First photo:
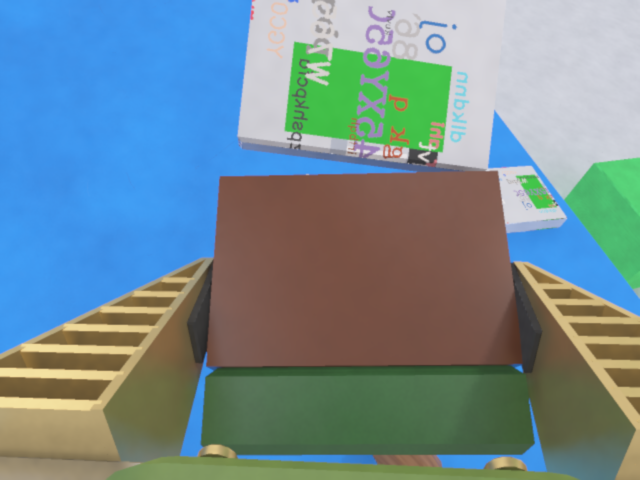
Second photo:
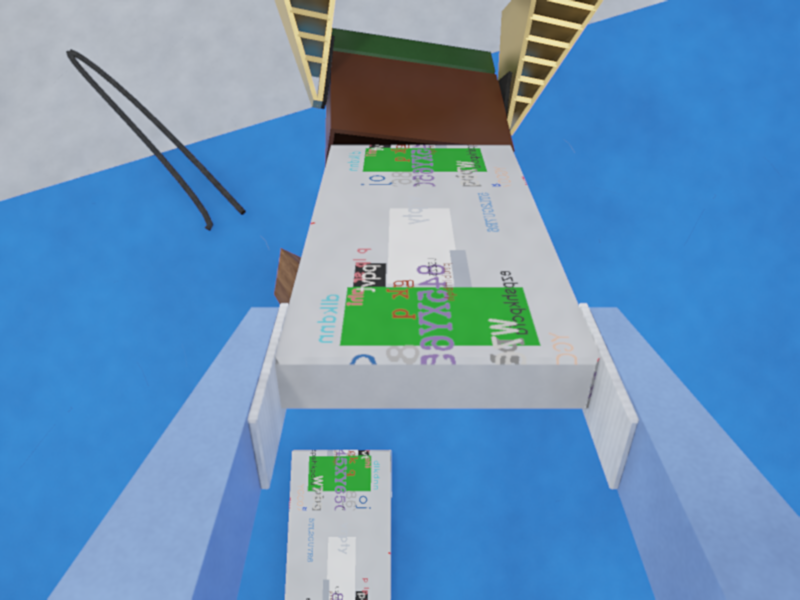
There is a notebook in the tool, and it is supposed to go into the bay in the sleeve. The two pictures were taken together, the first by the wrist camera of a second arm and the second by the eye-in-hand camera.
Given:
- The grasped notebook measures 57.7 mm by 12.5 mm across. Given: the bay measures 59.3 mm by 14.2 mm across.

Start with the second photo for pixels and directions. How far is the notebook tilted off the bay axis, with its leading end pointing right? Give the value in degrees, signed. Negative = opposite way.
1

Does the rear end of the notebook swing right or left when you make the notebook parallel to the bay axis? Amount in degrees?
Right, 1 degree

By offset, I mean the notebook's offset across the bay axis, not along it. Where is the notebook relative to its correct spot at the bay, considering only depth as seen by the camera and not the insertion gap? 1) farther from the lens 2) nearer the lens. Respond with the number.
2

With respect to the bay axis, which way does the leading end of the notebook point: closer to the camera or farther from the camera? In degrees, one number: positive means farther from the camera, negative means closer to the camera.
22

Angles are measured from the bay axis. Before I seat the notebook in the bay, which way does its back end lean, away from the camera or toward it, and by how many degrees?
Toward the camera, by 22 degrees.

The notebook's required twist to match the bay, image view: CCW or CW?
CW

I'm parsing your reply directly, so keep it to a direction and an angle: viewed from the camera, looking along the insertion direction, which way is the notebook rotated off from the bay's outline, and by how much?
counterclockwise 11°
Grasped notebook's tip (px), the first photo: (360, 161)
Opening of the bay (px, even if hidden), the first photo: (356, 190)
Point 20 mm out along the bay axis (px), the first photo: (354, 118)
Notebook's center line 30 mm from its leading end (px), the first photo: (374, 34)
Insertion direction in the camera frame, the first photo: [0.00, 0.94, -0.35]
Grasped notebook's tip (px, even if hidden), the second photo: (420, 163)
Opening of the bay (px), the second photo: (419, 159)
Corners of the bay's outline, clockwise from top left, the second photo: (334, 132), (509, 153), (495, 183), (329, 165)
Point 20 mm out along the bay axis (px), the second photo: (424, 202)
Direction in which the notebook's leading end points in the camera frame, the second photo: [0.00, -0.56, 0.83]
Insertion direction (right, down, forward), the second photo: [-0.06, -0.82, 0.57]
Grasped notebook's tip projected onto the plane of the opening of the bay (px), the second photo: (419, 150)
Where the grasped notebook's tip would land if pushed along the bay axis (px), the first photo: (361, 183)
